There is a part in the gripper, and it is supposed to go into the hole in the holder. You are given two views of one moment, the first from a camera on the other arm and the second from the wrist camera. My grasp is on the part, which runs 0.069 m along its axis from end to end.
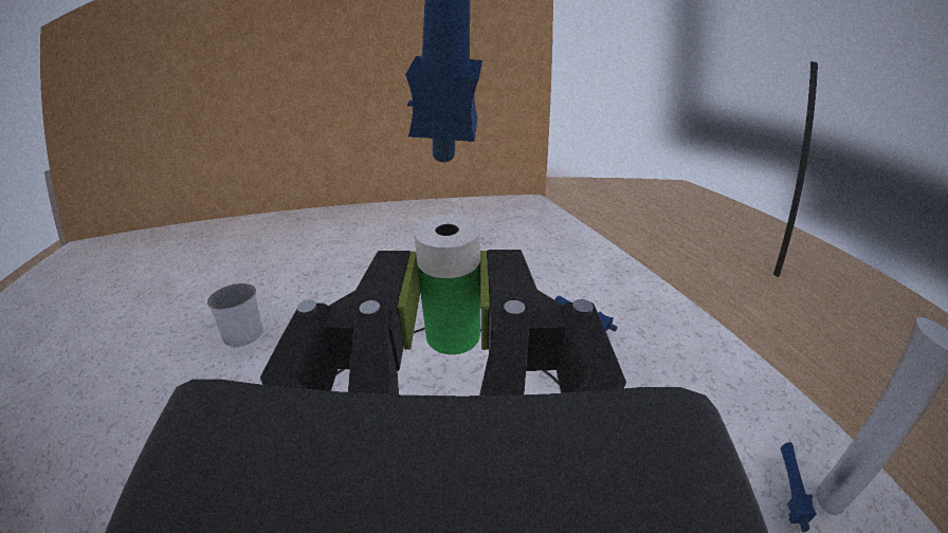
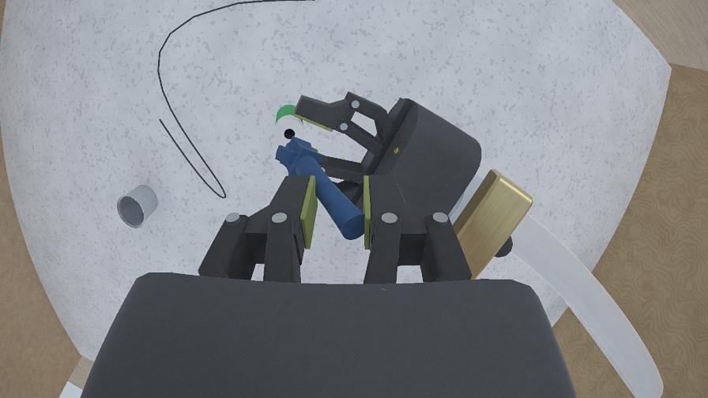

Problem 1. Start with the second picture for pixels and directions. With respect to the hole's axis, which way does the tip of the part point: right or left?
Left
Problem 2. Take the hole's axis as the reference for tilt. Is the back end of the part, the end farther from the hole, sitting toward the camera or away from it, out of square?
Away from it
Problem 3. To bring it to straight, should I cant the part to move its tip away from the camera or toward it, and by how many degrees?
Tip away from the camera, 3°
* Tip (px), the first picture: (443, 156)
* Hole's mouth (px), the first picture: (447, 229)
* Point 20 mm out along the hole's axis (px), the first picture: (443, 158)
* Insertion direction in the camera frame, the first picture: [0.01, 0.82, 0.58]
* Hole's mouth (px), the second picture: (289, 134)
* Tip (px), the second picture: (289, 146)
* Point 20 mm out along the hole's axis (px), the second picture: (289, 146)
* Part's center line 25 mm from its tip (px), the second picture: (306, 167)
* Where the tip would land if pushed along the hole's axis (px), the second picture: (289, 133)
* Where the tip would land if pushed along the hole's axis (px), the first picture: (447, 229)
